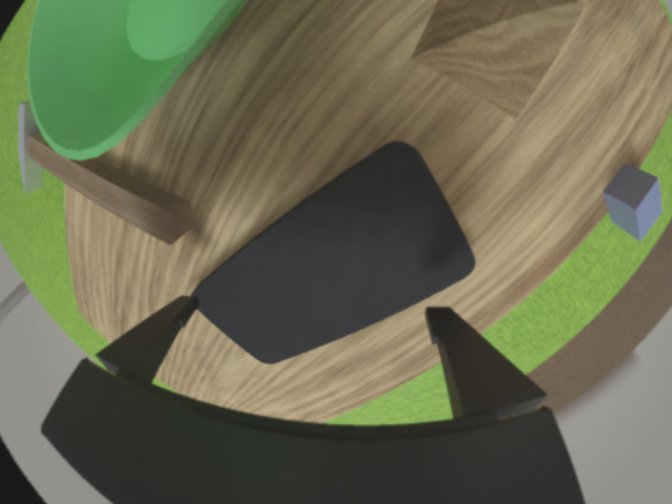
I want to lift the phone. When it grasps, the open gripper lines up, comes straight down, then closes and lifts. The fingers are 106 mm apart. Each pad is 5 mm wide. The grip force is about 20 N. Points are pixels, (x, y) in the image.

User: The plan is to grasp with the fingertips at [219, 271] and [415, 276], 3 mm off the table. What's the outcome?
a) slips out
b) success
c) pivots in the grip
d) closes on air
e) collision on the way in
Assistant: e
